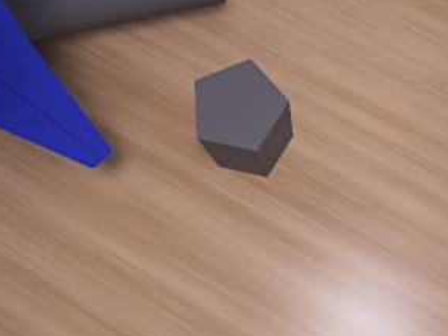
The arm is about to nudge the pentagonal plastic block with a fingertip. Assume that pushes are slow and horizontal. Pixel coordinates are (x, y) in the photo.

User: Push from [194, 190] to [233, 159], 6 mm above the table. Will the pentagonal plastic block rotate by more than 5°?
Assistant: No
